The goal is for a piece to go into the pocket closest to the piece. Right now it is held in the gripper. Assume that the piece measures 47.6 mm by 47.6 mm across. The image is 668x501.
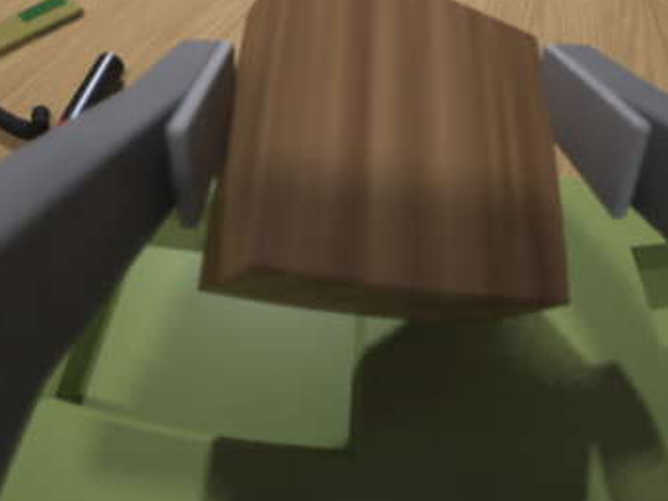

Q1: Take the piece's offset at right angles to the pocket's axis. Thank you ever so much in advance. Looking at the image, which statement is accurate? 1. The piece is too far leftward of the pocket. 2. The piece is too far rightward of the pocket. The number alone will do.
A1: 2
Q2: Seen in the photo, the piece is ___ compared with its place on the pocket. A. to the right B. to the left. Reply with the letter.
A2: A
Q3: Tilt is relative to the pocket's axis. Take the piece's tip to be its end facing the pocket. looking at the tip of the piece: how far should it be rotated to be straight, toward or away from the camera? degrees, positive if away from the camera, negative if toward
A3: -27.6°
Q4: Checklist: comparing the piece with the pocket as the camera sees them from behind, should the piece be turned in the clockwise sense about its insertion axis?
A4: Yes
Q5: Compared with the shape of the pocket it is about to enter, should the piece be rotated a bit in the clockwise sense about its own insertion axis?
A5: Yes
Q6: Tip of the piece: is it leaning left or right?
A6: Left.
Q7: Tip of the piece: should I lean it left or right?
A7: Right.
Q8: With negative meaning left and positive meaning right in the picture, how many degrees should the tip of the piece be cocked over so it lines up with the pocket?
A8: 22.3°
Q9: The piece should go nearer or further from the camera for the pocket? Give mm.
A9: Nearer, 5.0 mm.
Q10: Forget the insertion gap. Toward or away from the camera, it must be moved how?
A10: Toward the camera
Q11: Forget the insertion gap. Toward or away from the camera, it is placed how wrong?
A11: Too far away from the camera
